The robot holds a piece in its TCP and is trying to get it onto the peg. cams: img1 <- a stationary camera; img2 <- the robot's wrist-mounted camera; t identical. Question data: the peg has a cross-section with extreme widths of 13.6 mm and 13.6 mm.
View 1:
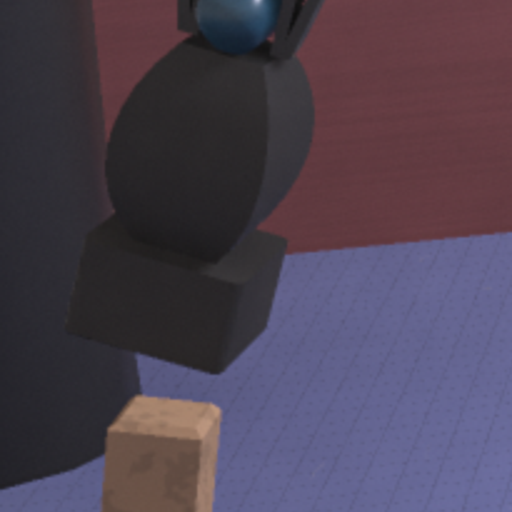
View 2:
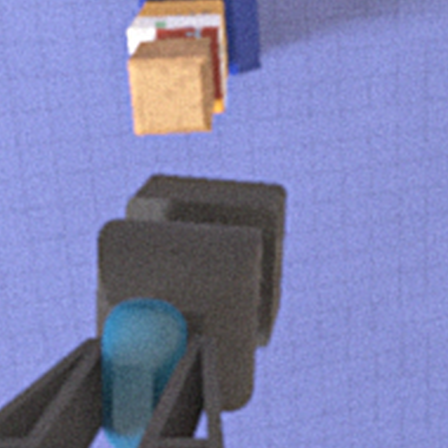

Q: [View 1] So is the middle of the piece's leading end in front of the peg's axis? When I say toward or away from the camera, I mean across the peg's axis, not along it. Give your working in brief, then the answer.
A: View 1: leading end at [167, 329], peg at [166, 411]
View 2: leading end at [215, 244], peg at [170, 98]
Let g be the gap along the axis, d the offset away from view 1's camera, and s the offset to the right in view 1
s ≈ -0.9 mm
In view 1 it looks 13.2 mm out along the axis: 0.94 g + 0.35 d = 13.2
In view 2 it looks 23.3 mm out along the axis: 0.23 g + 0.83 d + 0.5 s = 23.3
Solving: g = 3.8 mm, d = 27.6 mm
Answer: no

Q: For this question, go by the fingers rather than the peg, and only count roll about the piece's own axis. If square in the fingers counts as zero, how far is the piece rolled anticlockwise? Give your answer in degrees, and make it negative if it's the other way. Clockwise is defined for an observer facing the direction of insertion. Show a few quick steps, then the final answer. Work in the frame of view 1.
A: Across its leading end, its midline runs from [89, 306] to [245, 351]
Square in the fingers, that would run from [87, 309] to [247, 348]
So it's rolled about 6° clockwise
Answer: -6

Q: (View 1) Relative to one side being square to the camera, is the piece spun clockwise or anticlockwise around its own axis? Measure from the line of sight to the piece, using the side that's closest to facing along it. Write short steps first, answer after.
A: Across its leading end, its midline runs from [89, 306] to [245, 351]
Square to the camera, that would run from [84, 313] to [248, 344]
So it's rolled about 14° clockwise
Answer: clockwise

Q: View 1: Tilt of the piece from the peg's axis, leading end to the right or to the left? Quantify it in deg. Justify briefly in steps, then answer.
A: Leading end at [167, 329]
50 mm back along its center line: [237, 40]
If it were straight, that would be at [194, 28]
The difference has a component of 44.4 px to the right
At about 6.78 px/mm, that's 44.4 / 6.78 = 6.5 mm
Its back end leans asin(6.5 / 50) = 7° that way, so its leading end points to the left
Answer: 7° left

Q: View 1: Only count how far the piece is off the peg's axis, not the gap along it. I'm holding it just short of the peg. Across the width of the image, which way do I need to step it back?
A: To the right.

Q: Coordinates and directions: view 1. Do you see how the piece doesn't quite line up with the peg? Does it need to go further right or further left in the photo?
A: It needs to go further right.

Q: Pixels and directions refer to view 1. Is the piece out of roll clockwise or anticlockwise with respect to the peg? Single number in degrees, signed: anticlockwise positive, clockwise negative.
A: -6

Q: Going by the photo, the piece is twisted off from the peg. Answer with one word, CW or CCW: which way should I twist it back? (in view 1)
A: CCW

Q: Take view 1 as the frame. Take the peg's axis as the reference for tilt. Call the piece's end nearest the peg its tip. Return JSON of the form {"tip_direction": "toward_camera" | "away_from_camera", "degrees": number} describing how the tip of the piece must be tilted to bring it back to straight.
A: {"tip_direction": "toward_camera", "degrees": 4}

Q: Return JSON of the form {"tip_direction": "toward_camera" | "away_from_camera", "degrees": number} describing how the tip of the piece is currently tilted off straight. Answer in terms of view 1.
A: {"tip_direction": "away_from_camera", "degrees": 4}
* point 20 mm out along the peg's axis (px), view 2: [162, 125]
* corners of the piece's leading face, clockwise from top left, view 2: [147, 171], [288, 183], [280, 314], [145, 302]
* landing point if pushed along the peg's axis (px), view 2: [215, 237]
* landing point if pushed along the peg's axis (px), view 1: [165, 351]

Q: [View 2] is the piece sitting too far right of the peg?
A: yes

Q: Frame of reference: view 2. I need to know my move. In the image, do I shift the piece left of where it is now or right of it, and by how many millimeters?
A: Left of it, 11.8 mm
